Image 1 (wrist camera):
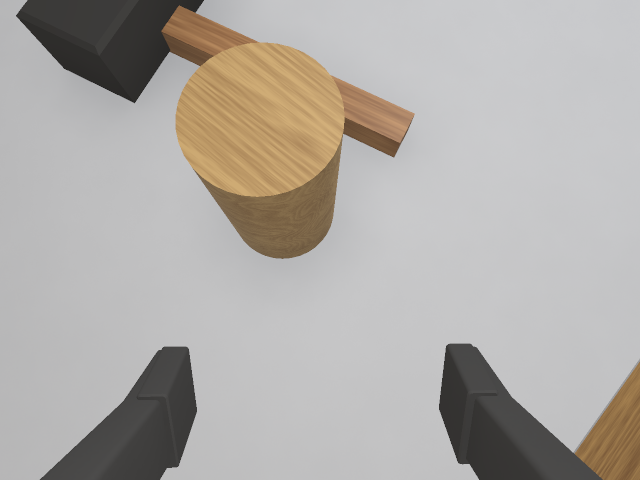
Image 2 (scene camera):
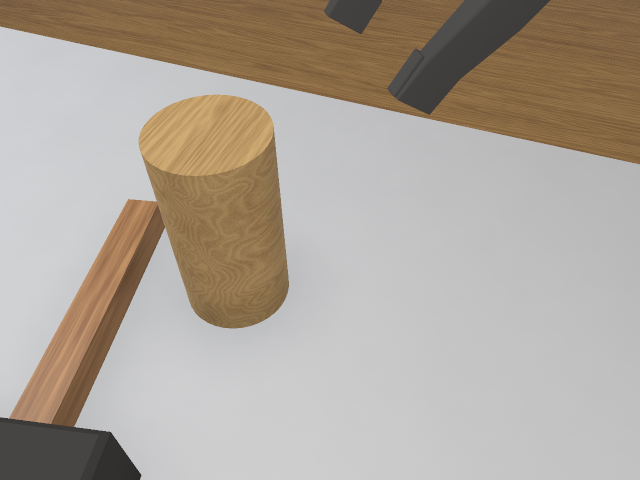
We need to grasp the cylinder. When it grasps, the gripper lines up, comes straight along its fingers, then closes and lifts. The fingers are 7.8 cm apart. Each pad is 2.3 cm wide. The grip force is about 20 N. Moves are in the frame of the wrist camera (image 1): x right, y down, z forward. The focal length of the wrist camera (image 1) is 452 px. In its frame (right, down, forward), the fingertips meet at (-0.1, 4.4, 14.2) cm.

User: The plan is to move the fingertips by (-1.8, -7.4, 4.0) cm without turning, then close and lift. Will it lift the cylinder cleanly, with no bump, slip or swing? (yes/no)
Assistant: yes
